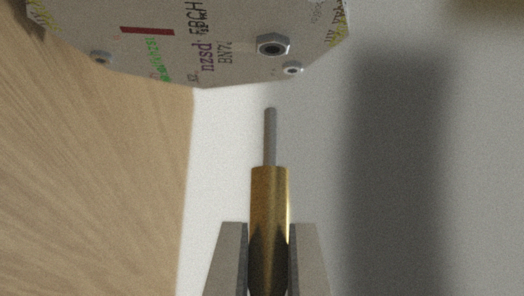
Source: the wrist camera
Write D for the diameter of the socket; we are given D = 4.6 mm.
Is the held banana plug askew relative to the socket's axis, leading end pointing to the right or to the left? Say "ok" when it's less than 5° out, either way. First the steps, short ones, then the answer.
Leading end at [270, 108]
50 mm back along its center line: [267, 291]
If it were straight, that would be at [267, 291]
The difference has a component of 0.0 px to the right
At about 3.9 px/mm, that's 0.0 / 3.9 = 0.0 mm
Its tail end leans asin(0.0 / 50) = 0° that way
Answer: ok

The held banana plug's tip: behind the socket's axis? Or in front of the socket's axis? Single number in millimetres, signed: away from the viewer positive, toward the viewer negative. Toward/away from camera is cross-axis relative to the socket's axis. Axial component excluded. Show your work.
Leading end at [270, 108], socket at [272, 49]
Gap along the axis ≈ 17.7 mm
Pushed straight in, it lands at [271, 53]
Its miss has a component of 3.8 px away from the viewer
Scale that way ≈ 1.65 px/mm
Offset = 3.8 / 1.65 = 2.3 mm
Answer: 2.3

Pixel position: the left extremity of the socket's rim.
[264, 49]

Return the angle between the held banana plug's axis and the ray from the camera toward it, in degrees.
69°

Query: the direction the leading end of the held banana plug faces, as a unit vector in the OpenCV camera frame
[0.02, -0.96, 0.26]

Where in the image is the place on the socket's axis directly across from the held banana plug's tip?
[271, 105]
